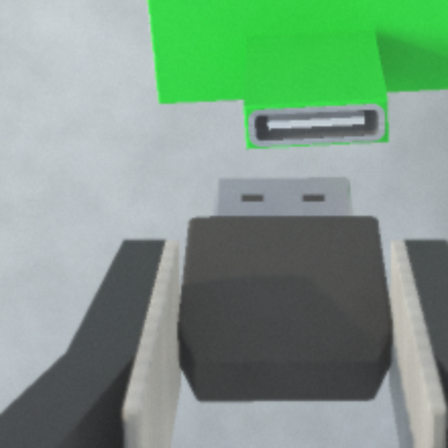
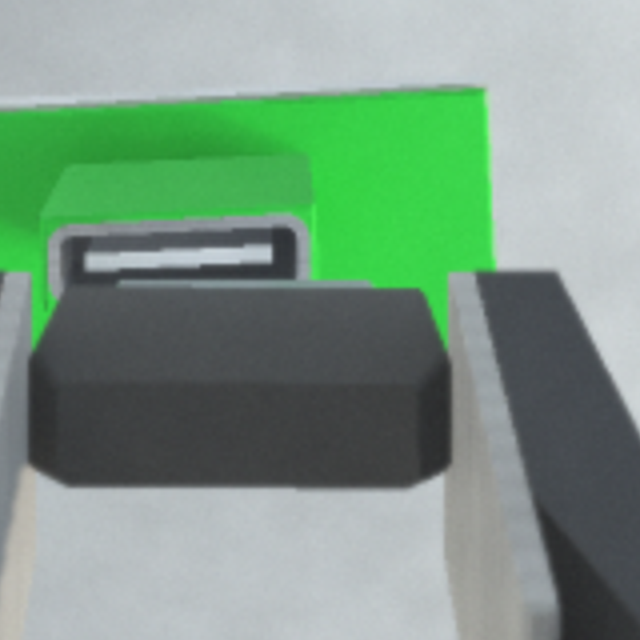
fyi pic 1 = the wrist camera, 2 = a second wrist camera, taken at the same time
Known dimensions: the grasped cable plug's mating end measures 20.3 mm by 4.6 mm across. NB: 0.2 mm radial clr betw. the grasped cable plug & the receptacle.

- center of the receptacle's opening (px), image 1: (316, 125)
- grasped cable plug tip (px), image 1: (282, 189)
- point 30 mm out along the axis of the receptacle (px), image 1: (324, 231)
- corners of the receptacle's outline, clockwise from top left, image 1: (254, 115), (378, 109), (378, 135), (255, 141)
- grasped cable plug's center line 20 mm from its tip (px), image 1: (284, 276)
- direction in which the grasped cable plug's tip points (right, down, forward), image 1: [-0.01, -0.42, 0.91]
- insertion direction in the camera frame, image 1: [-0.01, -0.38, 0.92]
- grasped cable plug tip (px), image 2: (244, 308)
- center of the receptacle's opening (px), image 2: (179, 260)
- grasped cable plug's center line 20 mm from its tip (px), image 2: (241, 365)
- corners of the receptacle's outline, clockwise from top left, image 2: (59, 237), (296, 225), (299, 282), (61, 294)
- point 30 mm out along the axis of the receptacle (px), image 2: (163, 347)
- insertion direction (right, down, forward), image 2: [0.01, 0.02, 1.00]
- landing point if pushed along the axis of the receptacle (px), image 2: (246, 257)
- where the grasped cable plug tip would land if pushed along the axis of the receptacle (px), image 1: (281, 126)

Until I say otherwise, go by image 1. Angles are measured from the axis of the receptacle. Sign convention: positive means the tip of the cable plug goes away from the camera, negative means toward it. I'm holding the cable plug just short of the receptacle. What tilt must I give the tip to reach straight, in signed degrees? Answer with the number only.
2

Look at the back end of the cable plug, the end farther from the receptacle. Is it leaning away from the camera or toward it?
Away

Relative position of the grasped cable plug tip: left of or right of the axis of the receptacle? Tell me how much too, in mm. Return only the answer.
5.9 mm left

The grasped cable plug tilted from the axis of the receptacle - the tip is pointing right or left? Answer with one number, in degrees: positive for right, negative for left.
0
